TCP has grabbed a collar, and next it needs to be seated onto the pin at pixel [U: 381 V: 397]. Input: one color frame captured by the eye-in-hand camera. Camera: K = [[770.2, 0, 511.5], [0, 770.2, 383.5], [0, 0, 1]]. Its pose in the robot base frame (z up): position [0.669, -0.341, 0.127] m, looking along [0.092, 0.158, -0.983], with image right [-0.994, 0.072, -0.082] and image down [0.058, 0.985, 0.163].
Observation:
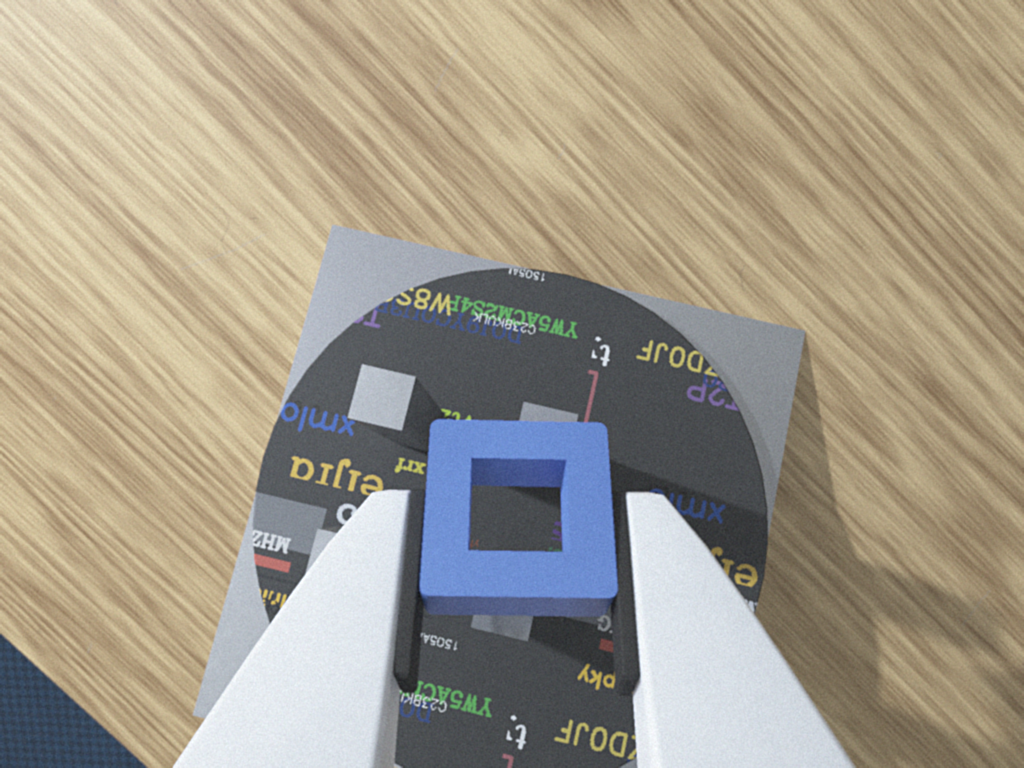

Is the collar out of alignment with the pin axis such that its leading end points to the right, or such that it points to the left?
left
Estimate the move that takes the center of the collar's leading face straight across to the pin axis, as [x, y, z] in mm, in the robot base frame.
[21.7, -21.9, -5.1]
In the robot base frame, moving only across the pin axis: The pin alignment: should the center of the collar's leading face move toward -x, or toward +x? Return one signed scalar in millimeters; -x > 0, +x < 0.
-21.7
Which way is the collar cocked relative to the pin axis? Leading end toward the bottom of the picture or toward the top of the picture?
down
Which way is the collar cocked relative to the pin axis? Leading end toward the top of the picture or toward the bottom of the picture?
down
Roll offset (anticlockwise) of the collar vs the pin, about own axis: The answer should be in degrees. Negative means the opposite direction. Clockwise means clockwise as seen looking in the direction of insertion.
13
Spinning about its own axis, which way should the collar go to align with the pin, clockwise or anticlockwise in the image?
It should go clockwise.
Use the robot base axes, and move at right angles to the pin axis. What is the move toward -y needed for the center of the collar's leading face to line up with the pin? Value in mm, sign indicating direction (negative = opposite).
21.9
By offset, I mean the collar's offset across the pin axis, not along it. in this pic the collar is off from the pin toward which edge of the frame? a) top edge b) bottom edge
b
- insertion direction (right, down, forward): [0.01, 0.16, 0.99]
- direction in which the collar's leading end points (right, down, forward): [-0.03, 0.51, 0.86]
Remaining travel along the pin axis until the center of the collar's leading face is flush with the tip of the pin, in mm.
Unclear when looking along the axis: roughly 7 to 22 mm. A look from the side would help.
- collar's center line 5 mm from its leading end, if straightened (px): [516, 529]
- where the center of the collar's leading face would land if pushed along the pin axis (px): [516, 526]
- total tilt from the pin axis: 22°
